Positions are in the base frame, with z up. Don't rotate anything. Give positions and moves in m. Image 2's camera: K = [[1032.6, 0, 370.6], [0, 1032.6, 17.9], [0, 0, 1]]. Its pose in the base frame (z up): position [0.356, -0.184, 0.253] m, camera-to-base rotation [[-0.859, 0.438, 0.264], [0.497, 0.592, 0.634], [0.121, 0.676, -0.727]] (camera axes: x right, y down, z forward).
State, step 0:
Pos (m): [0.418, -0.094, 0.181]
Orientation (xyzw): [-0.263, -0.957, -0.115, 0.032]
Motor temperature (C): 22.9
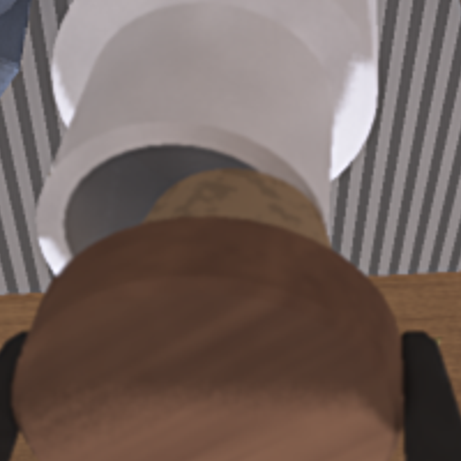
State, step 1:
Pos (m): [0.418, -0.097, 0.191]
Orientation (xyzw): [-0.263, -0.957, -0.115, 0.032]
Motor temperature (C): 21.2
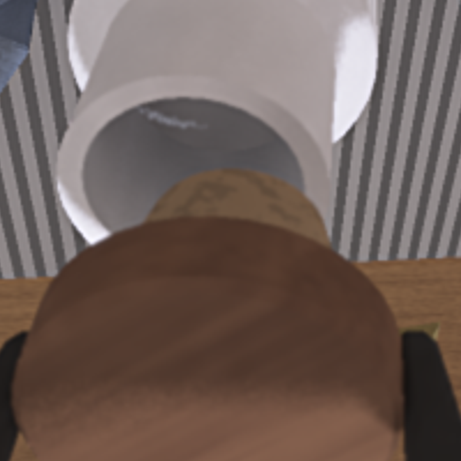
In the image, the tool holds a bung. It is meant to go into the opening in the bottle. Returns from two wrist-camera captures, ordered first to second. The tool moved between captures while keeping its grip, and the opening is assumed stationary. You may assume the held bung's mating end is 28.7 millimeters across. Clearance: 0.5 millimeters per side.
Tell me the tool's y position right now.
-0.097

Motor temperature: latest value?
21.2 C
